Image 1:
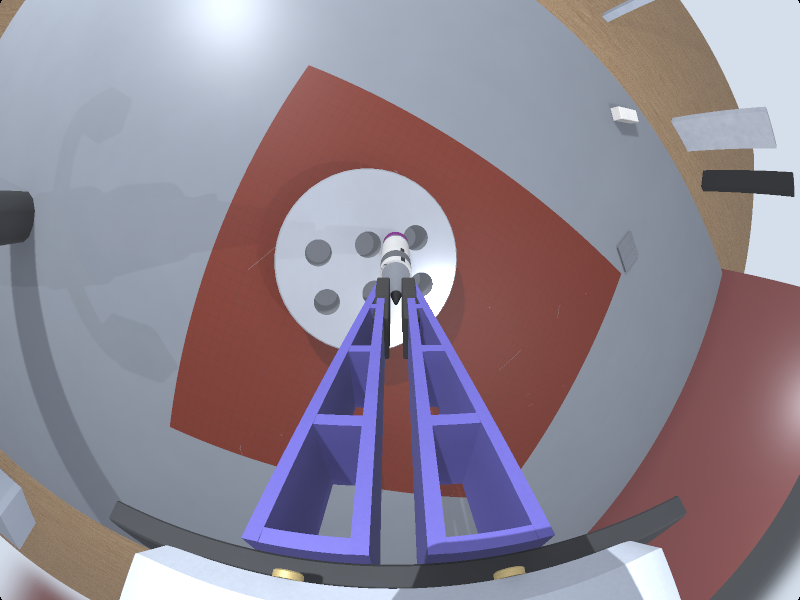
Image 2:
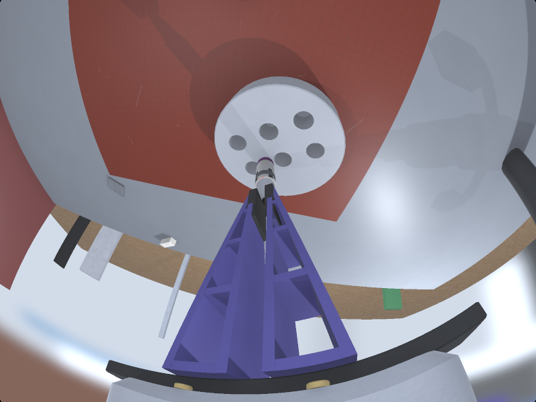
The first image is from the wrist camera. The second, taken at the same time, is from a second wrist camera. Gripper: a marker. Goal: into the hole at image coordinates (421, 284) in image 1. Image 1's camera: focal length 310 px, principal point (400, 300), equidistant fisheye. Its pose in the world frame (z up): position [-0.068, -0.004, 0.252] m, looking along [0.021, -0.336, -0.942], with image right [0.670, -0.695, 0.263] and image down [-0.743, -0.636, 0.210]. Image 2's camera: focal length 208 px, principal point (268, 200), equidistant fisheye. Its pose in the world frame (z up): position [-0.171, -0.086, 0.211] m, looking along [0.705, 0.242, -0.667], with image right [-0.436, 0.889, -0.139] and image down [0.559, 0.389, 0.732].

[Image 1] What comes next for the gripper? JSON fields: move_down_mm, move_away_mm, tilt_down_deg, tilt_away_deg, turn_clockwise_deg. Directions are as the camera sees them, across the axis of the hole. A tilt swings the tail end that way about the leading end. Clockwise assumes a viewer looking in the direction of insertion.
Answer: {"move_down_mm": 22.6, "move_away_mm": 30.4, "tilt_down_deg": -20, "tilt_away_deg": 8, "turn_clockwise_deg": 0}
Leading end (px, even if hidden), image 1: (395, 243)
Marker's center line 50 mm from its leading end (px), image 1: (395, 270)
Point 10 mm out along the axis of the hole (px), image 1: (425, 287)
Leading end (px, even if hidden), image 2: (265, 164)
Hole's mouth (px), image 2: (237, 143)
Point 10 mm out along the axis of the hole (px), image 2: (235, 148)
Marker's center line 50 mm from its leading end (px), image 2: (265, 183)
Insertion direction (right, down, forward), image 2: [0.14, -0.73, 0.67]
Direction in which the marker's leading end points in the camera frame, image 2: [-0.01, -0.47, 0.88]
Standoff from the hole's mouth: 3.1 mm
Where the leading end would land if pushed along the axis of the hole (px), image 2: (265, 163)
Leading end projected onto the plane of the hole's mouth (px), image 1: (394, 243)
